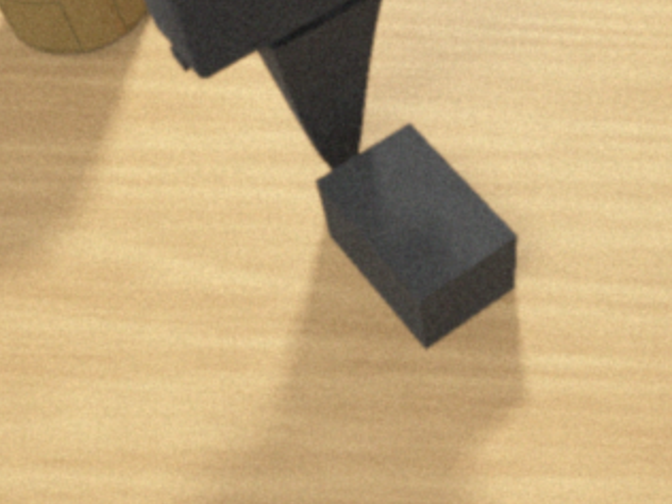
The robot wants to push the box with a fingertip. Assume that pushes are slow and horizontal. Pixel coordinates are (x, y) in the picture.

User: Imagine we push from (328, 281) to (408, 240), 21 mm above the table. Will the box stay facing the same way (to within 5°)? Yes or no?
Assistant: Yes
